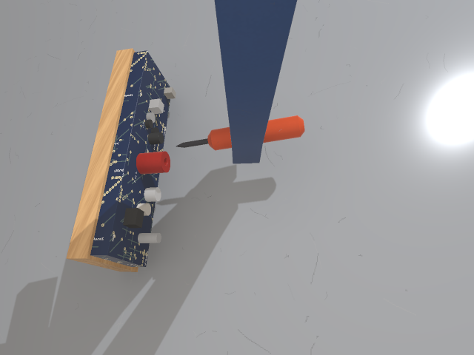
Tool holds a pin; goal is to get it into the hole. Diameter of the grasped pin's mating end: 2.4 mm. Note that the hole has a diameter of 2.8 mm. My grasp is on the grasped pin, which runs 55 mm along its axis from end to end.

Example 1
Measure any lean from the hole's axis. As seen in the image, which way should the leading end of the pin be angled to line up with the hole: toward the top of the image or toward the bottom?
top
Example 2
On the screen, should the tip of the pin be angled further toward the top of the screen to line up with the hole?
Yes
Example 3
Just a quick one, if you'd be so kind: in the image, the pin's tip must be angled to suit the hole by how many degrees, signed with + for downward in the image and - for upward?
-4°
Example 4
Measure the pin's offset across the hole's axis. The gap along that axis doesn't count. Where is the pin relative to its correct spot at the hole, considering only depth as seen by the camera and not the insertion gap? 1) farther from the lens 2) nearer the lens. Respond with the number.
1
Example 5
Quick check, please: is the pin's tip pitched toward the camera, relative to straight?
Yes
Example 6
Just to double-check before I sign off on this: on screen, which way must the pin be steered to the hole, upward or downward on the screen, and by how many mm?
Downward, 6.4 mm
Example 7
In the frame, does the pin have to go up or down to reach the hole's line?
It has to go down in the frame.
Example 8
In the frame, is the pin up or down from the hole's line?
It's up from the line in the frame.
